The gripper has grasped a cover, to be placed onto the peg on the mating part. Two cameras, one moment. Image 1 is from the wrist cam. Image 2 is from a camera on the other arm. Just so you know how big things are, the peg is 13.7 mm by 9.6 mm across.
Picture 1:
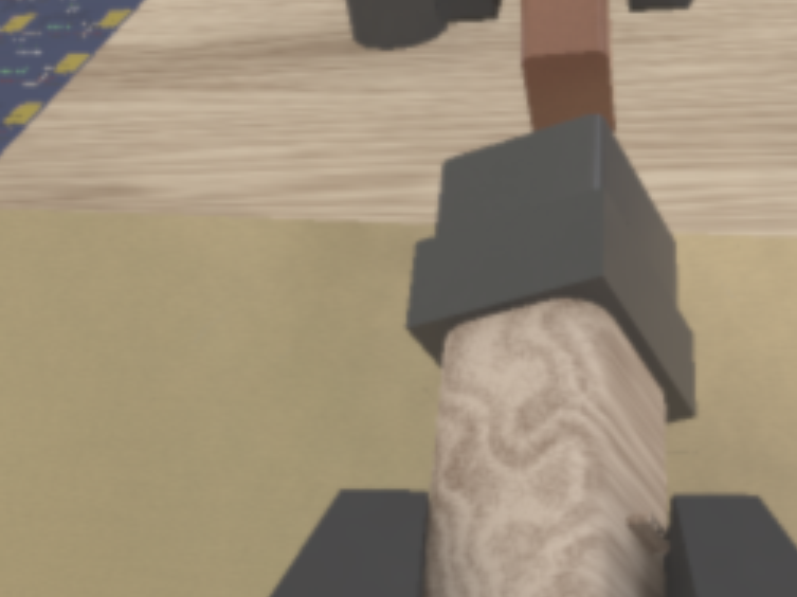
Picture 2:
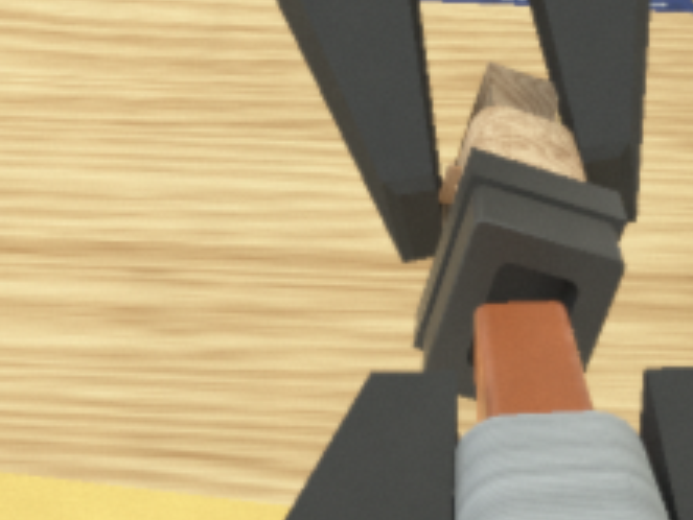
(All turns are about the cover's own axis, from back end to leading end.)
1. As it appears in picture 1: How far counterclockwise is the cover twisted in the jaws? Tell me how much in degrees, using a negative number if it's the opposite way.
28
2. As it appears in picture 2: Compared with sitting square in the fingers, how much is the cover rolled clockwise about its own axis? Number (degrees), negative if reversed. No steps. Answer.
28
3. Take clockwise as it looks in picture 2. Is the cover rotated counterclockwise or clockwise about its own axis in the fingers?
Clockwise
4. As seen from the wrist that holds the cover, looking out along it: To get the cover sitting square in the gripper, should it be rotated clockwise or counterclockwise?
Clockwise
